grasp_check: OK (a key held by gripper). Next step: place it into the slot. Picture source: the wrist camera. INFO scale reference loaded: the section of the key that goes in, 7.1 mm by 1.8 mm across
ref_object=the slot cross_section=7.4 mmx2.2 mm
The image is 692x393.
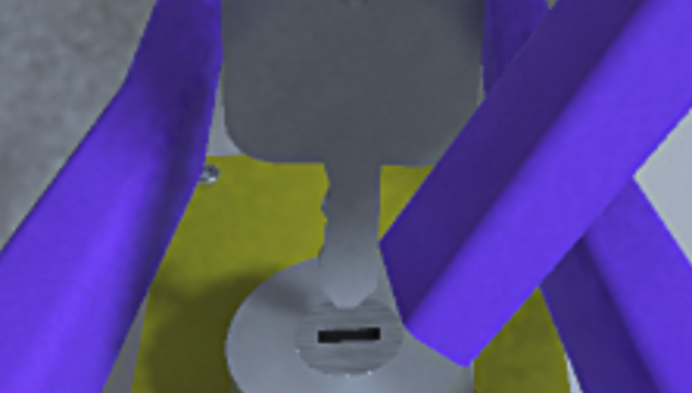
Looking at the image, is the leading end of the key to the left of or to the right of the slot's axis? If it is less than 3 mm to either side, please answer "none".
none
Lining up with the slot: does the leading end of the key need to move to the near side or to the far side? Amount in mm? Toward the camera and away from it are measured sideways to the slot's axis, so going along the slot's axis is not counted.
0.0 mm
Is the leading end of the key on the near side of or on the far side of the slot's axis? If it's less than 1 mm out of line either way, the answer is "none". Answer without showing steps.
none
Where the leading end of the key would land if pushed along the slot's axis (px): (349, 335)
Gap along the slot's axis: 5.4 mm
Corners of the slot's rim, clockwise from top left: (318, 330), (379, 327), (379, 340), (317, 343)
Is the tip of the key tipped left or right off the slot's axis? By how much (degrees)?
6° left
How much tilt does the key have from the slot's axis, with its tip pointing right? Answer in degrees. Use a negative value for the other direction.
-6
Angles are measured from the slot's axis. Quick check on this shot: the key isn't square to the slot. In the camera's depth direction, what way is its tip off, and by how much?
Toward the camera, 3°
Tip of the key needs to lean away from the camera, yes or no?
Yes
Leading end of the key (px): (346, 301)
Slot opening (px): (348, 335)
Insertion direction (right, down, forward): [0.07, 0.85, 0.53]
